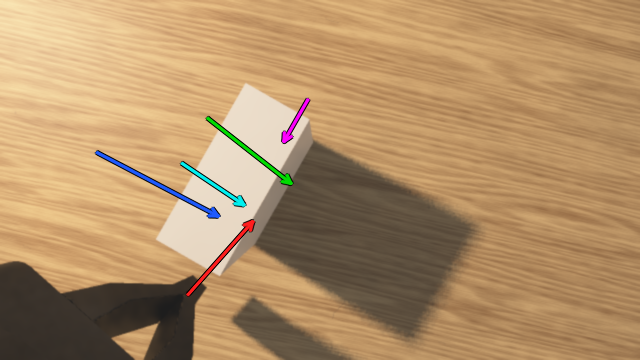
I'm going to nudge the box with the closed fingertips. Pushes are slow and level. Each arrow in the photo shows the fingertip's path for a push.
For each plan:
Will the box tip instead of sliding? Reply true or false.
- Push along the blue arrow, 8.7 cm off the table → true
